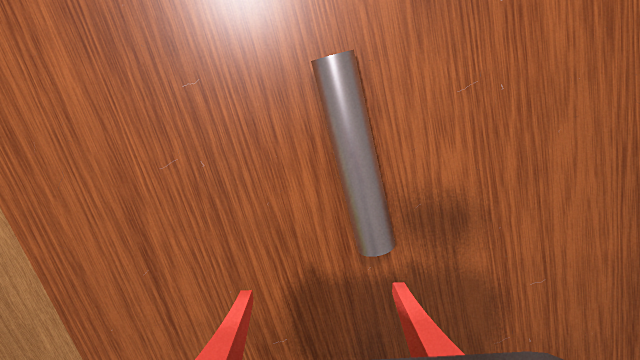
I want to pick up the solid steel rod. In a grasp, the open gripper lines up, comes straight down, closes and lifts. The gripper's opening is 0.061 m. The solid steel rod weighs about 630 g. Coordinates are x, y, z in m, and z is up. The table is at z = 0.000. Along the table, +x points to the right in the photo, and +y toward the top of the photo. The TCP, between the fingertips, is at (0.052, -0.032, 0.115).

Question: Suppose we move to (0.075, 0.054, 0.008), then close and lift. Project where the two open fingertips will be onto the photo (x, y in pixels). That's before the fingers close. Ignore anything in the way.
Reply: (307, 82) and (400, 78)

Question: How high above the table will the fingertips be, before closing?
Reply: 0.008 m

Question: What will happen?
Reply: It swings in the fingers, since they grip too far from its center of mass.
